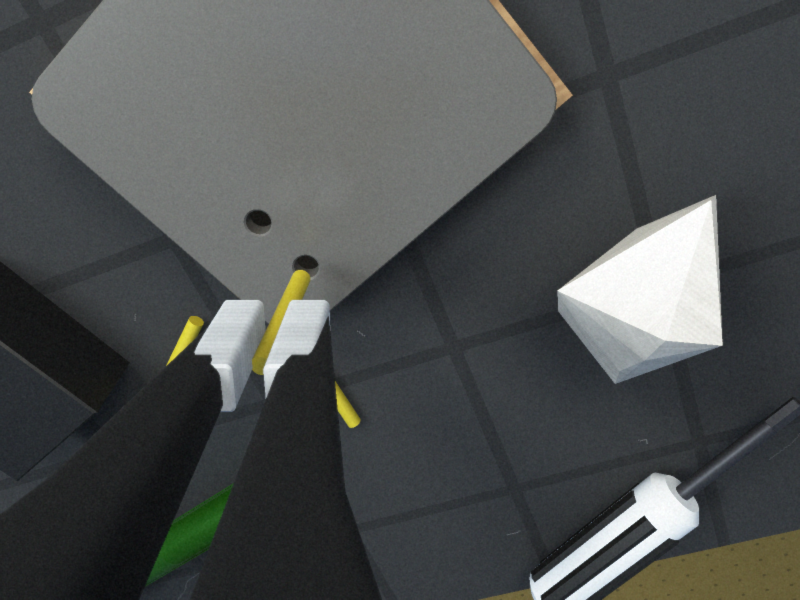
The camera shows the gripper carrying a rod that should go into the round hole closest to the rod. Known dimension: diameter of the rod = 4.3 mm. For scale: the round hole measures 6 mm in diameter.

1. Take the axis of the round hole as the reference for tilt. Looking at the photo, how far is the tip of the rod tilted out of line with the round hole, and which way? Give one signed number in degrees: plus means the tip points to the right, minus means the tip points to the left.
5°

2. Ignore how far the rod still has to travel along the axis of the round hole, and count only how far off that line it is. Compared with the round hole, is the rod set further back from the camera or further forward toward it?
Further forward

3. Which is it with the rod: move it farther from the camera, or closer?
Move it farther from the camera, 1.1 mm.

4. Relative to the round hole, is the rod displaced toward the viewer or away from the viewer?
Toward the viewer

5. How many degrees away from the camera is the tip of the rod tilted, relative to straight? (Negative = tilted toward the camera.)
-6°

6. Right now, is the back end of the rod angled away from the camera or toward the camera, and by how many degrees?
Away from the camera, 6 degrees
